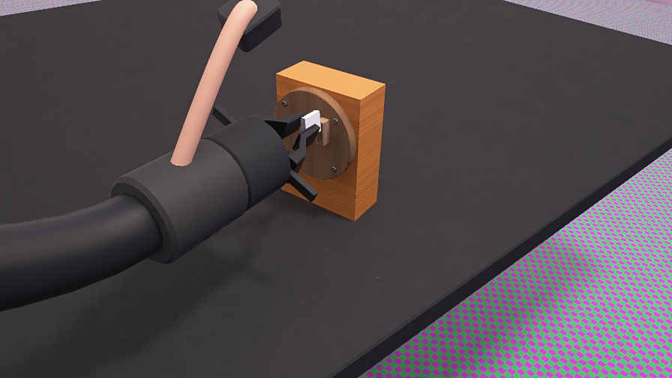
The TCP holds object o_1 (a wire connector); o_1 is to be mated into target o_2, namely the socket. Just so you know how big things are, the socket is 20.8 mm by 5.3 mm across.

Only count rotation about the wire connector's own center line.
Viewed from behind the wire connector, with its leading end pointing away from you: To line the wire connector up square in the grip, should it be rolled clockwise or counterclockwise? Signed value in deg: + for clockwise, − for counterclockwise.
+29
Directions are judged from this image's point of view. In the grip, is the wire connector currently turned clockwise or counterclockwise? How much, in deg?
29° counterclockwise
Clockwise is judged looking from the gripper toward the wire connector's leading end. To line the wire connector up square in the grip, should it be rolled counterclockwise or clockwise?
clockwise
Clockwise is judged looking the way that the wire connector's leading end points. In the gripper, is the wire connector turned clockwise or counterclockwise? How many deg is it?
29° counterclockwise
